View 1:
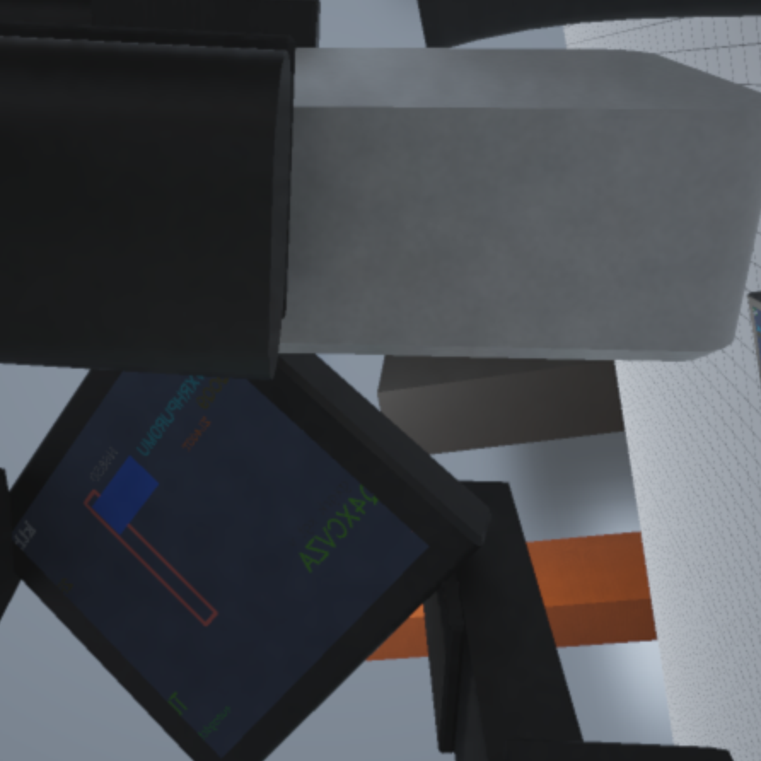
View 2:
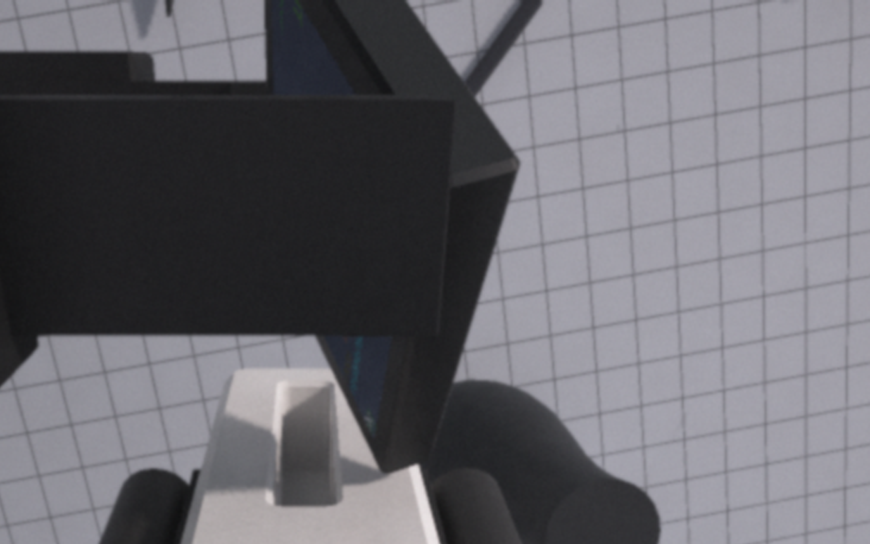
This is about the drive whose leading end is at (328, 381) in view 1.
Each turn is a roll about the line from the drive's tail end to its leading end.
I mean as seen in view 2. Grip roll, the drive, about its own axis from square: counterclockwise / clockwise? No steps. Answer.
Counterclockwise
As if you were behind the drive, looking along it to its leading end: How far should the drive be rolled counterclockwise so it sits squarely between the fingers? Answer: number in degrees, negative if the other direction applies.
-21.9
